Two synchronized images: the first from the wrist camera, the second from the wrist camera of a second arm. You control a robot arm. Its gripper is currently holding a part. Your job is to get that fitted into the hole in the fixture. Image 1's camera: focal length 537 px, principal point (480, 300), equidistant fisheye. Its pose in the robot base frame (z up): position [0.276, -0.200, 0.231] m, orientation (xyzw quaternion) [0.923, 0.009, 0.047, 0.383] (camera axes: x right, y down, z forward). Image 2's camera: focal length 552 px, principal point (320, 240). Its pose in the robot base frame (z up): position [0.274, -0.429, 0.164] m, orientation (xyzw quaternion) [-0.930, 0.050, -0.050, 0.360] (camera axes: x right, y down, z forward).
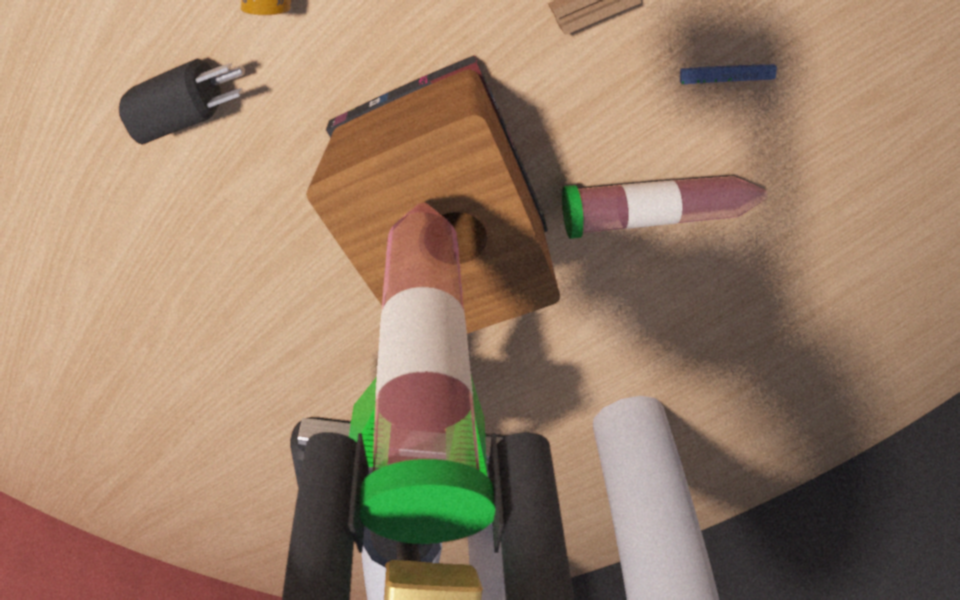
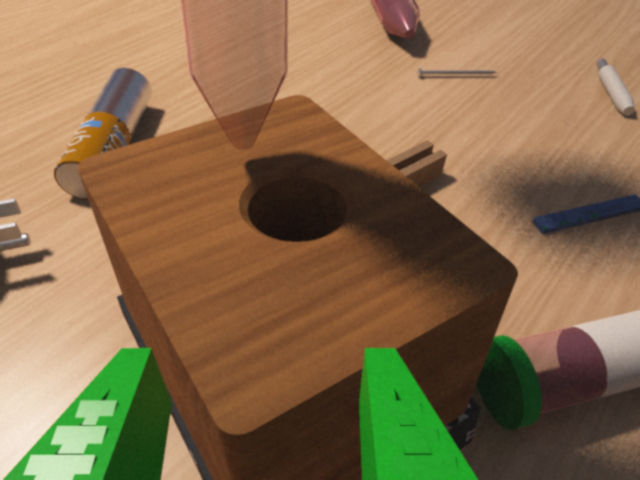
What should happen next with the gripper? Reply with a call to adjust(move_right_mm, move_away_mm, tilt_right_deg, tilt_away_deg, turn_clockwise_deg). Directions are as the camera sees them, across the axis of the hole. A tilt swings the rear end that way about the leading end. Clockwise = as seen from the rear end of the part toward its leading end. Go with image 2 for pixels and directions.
adjust(12.9, -17.8, -2, 0, 0)
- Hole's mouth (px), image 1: (455, 242)
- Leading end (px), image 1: (422, 209)
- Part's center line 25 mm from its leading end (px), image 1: (422, 249)
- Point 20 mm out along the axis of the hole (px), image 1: (456, 273)
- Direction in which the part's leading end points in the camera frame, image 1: [-0.09, -0.65, 0.75]
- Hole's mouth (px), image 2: (297, 201)
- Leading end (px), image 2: (242, 143)
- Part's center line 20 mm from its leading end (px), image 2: (239, 71)
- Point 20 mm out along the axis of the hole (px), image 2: (296, 132)
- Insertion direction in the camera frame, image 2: [-0.01, 0.72, 0.69]
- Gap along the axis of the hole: 6 mm
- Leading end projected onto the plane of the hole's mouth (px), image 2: (244, 161)
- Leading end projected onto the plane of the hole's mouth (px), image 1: (423, 201)
